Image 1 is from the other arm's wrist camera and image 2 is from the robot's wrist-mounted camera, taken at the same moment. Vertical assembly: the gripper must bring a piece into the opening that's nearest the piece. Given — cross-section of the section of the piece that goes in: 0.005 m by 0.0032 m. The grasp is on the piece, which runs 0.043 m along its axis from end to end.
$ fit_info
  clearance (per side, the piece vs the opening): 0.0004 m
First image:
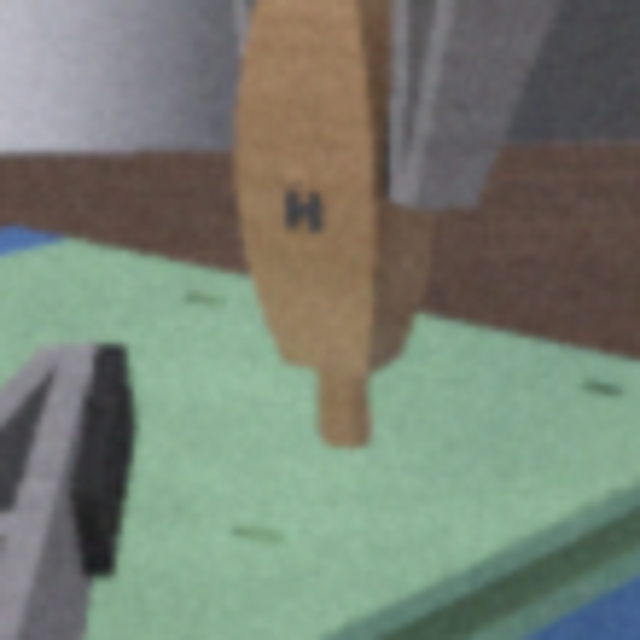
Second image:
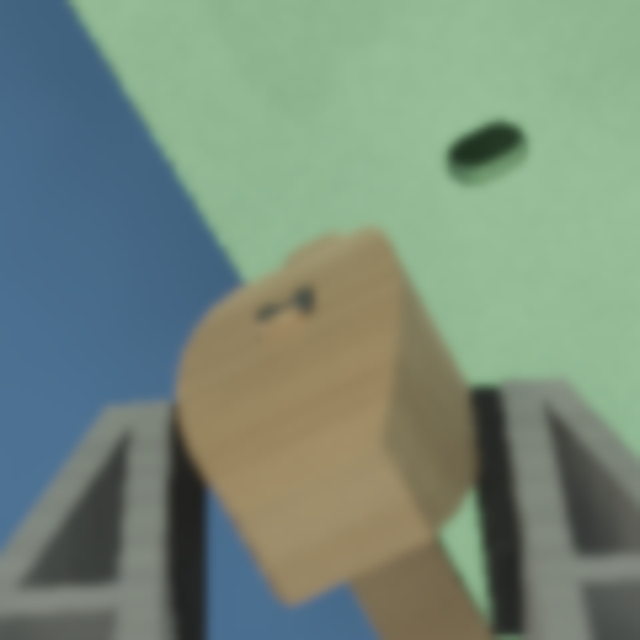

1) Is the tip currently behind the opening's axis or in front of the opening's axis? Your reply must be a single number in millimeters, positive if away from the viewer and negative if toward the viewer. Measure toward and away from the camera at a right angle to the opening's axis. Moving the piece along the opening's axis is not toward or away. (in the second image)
0
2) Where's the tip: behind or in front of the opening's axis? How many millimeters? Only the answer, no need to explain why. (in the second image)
0 mm
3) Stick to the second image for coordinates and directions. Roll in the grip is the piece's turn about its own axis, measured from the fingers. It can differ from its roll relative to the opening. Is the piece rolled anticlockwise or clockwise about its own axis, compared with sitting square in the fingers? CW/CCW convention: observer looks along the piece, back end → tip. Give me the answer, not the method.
anticlockwise
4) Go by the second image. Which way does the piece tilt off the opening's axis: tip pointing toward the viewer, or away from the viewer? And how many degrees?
away, 7 degrees
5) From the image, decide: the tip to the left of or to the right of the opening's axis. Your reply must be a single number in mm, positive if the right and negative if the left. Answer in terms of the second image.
-11
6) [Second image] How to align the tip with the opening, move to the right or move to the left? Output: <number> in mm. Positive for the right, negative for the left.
11
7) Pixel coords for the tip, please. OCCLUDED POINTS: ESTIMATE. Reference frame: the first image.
(345, 442)
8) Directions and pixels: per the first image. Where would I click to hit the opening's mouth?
(260, 534)
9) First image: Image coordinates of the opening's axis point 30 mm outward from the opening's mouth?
(280, 221)
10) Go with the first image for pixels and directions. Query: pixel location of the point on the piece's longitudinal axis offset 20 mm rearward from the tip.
(338, 228)
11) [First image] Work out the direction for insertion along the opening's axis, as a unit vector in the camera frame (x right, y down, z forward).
[-0.06, 0.96, 0.28]
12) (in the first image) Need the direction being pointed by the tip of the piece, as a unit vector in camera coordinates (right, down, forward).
[0.04, 0.94, 0.34]
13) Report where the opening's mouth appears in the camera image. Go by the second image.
(486, 154)
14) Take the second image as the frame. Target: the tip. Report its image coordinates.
(321, 259)
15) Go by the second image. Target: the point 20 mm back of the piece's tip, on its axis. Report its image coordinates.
(326, 368)
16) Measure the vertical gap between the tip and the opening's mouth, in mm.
12 mm
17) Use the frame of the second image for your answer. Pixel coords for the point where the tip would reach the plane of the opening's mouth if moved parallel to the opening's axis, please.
(317, 180)
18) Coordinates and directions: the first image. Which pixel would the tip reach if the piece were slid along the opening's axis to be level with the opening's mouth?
(336, 570)
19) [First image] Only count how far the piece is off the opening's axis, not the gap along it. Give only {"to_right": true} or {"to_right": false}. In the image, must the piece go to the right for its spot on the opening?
{"to_right": false}
